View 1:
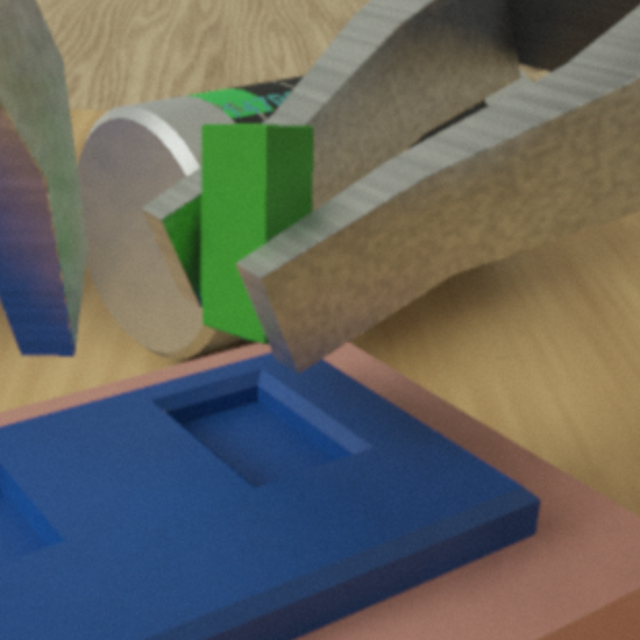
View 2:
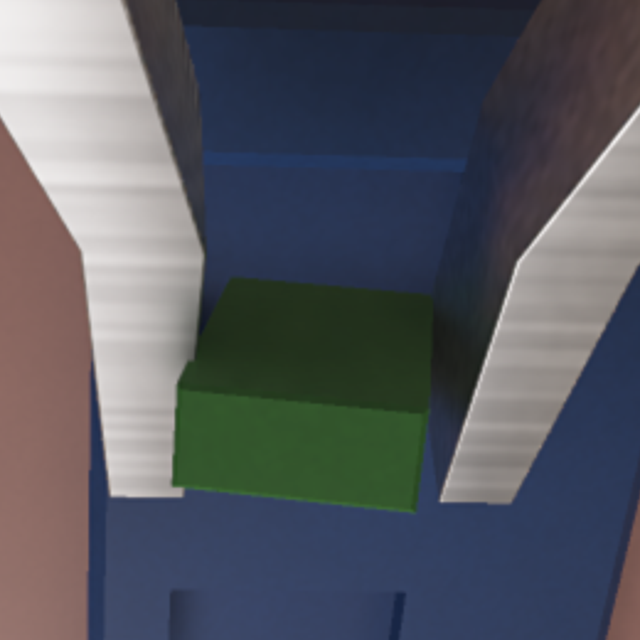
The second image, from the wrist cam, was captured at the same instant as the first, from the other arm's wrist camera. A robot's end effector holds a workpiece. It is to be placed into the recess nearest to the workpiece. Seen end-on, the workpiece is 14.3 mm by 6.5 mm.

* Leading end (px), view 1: (254, 333)
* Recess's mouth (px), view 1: (258, 422)
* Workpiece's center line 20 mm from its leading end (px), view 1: (255, 166)
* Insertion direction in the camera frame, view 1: [-0.02, 0.88, 0.47]
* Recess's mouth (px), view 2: (320, 263)
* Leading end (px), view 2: (327, 328)
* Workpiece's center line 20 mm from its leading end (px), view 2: (303, 421)
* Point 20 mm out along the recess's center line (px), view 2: (355, 376)
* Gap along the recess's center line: 12 mm
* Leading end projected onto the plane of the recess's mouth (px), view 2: (308, 263)
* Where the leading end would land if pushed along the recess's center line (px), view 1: (253, 419)
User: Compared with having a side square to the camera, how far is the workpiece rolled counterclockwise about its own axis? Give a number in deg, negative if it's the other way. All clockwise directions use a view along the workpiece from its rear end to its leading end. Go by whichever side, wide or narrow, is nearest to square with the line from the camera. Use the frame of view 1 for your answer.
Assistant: 33
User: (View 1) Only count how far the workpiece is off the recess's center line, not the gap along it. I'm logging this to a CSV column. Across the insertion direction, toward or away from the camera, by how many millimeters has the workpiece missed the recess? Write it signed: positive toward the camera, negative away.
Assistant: -1
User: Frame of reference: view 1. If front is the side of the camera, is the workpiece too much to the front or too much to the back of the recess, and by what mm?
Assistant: Too much to the back, 1 mm.
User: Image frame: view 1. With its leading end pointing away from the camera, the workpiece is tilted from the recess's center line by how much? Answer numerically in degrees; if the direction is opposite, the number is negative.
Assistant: -14
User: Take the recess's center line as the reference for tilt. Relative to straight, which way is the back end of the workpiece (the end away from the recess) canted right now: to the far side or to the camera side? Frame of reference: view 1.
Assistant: Far side
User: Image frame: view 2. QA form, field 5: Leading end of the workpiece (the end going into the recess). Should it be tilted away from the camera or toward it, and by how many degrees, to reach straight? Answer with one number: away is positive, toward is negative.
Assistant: -11°
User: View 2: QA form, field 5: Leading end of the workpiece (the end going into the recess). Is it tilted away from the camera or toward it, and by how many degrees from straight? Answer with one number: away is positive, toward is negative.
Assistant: 11°
